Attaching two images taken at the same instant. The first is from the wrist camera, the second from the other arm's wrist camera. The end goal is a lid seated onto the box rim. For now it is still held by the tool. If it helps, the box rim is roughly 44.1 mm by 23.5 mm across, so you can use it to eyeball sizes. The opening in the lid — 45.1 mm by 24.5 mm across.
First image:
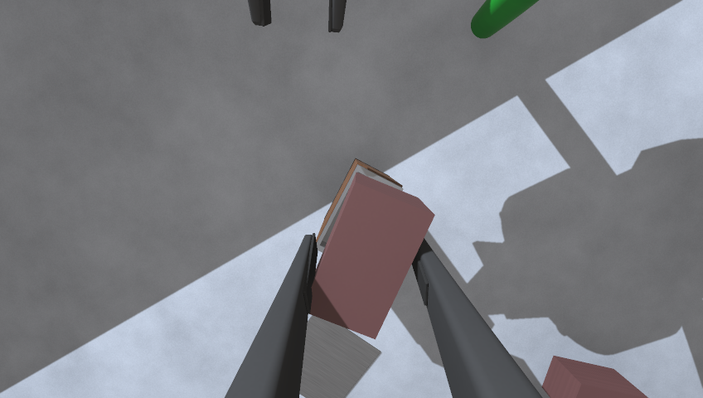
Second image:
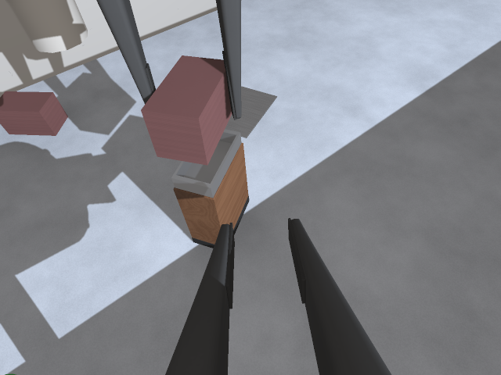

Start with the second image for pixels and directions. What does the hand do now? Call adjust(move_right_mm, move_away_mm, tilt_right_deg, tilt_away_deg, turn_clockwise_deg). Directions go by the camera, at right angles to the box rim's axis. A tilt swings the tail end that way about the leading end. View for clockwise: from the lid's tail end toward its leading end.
adjust(1.8, -4.6, -2, -2, 5)

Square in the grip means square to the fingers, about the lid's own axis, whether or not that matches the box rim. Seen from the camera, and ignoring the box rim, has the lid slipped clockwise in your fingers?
Yes

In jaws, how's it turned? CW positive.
+27°

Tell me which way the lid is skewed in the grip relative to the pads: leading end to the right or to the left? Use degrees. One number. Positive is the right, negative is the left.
-1
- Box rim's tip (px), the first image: (358, 219)
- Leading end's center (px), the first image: (364, 236)
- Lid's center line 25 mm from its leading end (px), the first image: (365, 259)
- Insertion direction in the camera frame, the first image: [0.00, -0.15, 0.99]
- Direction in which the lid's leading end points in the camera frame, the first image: [0.02, -0.19, 0.98]
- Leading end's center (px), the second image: (198, 130)
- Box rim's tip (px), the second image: (207, 154)
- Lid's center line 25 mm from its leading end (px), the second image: (190, 91)
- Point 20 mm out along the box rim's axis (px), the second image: (201, 127)
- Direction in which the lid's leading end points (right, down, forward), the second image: [0.04, 0.64, 0.77]
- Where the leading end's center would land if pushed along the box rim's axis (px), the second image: (203, 149)
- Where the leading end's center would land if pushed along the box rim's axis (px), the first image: (363, 228)

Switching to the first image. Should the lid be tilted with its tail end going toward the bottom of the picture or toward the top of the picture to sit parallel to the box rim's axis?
Up

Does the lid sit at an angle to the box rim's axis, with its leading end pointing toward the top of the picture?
Yes

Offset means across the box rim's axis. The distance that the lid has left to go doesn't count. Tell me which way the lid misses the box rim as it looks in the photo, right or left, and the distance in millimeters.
Right, 2.3 millimeters

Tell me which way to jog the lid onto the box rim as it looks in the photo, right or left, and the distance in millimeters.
Left, 2.3 millimeters
